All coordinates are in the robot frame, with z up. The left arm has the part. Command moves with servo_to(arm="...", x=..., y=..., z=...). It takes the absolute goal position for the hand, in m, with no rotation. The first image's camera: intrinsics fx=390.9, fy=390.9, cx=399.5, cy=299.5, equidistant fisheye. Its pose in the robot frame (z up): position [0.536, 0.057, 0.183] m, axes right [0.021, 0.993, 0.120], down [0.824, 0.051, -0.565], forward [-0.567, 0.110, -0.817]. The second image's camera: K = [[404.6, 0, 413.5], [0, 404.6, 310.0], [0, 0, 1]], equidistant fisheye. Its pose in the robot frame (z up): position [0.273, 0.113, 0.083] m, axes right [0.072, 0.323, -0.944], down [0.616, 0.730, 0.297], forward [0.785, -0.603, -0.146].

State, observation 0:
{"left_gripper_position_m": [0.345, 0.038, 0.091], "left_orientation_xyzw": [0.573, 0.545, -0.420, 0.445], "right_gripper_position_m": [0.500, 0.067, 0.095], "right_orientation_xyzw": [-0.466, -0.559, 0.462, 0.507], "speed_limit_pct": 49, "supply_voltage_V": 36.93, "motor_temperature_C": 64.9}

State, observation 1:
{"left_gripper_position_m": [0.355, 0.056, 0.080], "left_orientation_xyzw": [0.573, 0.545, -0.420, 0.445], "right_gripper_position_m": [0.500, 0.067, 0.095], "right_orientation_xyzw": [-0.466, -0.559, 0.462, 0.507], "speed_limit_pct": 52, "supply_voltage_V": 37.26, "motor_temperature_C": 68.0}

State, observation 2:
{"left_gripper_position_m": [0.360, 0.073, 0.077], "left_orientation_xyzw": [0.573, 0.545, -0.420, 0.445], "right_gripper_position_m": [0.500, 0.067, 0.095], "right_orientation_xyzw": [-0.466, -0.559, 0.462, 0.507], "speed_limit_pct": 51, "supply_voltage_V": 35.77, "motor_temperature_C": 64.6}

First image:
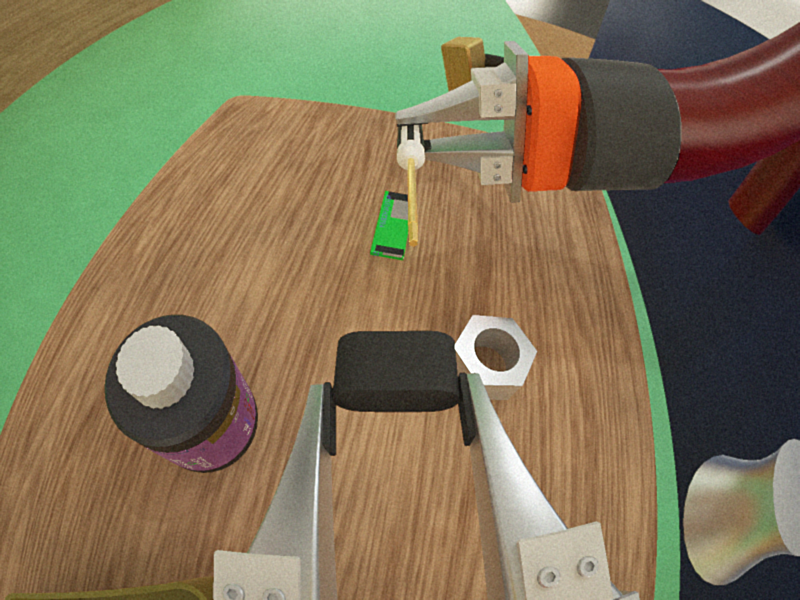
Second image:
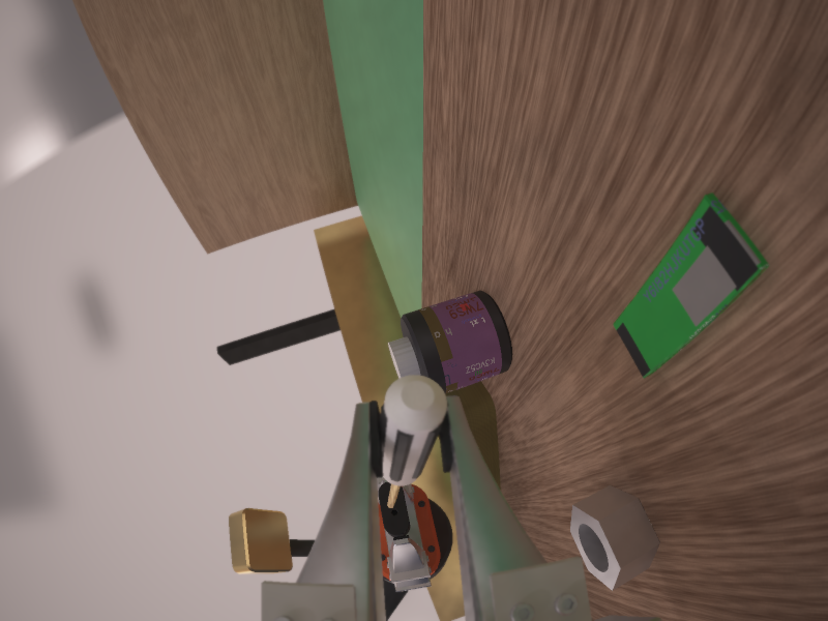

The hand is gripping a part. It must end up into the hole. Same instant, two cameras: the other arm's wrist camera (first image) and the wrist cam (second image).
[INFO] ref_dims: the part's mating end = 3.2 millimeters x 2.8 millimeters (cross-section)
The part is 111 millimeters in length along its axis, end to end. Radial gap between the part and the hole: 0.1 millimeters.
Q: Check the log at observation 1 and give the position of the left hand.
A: [0.355, 0.056, 0.080]

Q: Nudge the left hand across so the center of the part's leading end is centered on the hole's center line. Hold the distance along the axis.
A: servo_to(arm="left", x=0.360, y=0.071, z=0.077)
